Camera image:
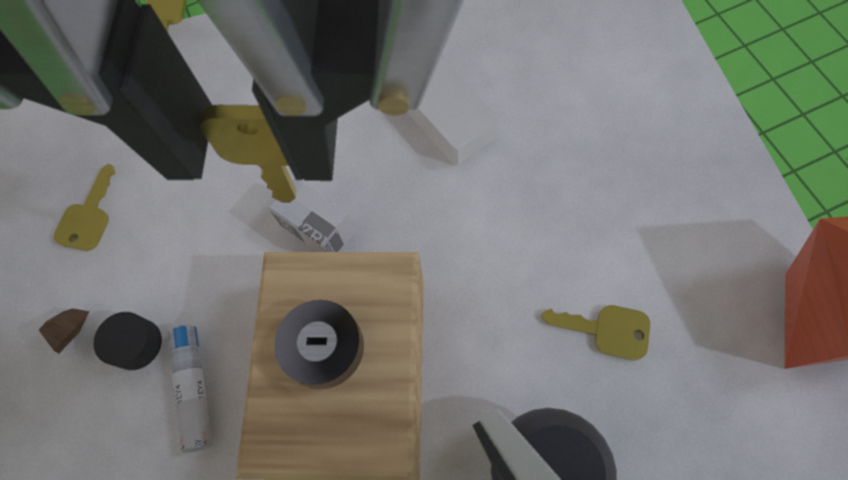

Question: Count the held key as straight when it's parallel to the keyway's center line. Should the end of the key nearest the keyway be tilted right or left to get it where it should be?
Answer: right

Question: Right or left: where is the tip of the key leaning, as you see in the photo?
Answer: left

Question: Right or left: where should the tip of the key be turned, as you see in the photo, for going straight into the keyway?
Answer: right

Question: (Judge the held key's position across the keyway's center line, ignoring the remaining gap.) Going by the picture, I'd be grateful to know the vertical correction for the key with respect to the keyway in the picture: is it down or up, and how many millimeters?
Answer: Down, 26.8 mm

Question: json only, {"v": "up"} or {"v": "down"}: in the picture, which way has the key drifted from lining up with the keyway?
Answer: {"v": "up"}
